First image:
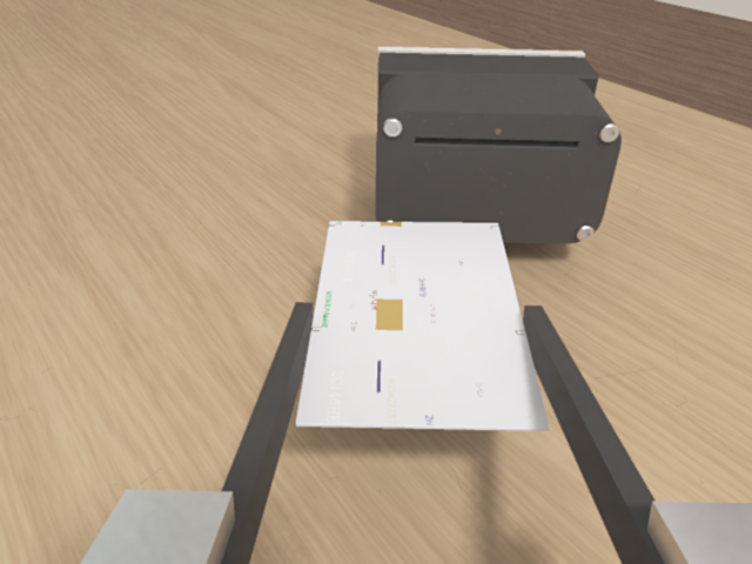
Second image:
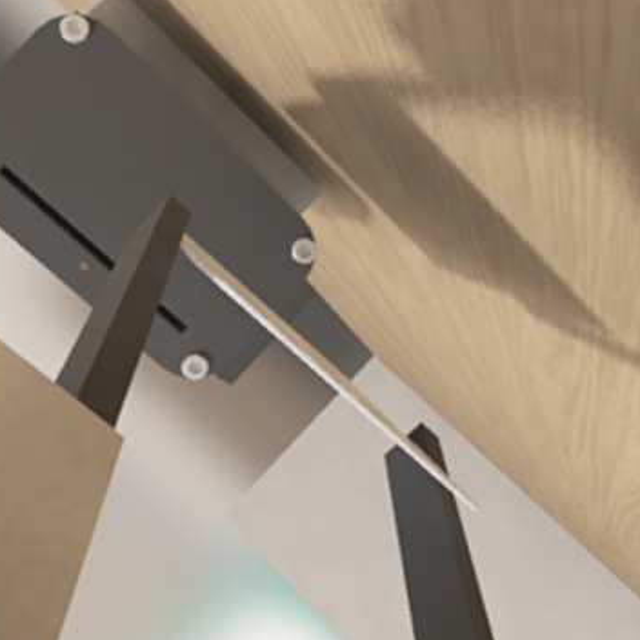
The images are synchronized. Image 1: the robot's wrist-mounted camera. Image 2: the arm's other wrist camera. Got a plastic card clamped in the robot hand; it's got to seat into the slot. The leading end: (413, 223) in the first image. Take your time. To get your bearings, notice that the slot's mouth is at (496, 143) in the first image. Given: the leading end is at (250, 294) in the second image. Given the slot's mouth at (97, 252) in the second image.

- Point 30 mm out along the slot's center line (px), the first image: (509, 183)
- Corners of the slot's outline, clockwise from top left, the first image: (416, 138), (577, 142), (576, 147), (415, 143)
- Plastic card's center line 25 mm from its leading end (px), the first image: (415, 266)
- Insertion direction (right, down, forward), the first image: [0.03, -0.58, 0.81]
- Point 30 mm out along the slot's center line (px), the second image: (97, 269)
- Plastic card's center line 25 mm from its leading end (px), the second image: (269, 314)
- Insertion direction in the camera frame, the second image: [-0.25, -0.20, 0.95]
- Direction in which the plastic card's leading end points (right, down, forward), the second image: [-0.25, -0.20, 0.95]
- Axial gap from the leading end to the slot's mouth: 25 mm
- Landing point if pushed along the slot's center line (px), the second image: (235, 278)
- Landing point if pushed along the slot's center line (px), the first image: (412, 187)
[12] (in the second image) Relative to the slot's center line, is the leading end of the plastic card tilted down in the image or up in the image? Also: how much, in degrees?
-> 0°
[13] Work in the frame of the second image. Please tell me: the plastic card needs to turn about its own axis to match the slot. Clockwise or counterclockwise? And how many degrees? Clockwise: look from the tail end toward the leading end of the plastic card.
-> Clockwise, 1°
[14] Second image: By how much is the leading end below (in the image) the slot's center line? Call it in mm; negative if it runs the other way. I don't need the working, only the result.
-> 7
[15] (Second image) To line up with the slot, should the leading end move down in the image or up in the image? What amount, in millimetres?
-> Up, 7 mm
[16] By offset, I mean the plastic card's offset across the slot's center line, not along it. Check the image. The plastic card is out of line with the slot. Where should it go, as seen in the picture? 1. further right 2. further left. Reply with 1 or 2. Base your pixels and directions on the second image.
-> 2
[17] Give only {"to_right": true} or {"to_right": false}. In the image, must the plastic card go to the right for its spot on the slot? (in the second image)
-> {"to_right": false}
